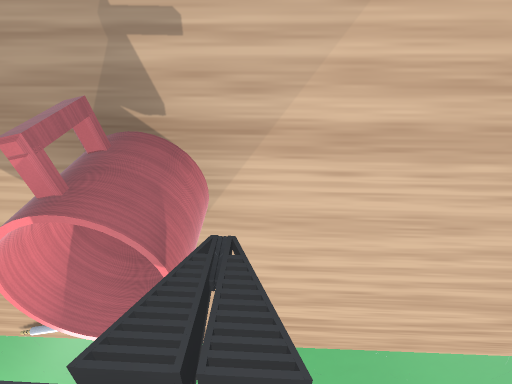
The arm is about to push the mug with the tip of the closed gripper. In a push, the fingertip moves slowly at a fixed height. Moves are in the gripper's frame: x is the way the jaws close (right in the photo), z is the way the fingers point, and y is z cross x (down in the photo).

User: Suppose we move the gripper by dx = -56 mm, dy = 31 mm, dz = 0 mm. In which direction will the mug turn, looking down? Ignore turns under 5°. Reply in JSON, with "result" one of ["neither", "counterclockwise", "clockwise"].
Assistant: {"result": "clockwise"}
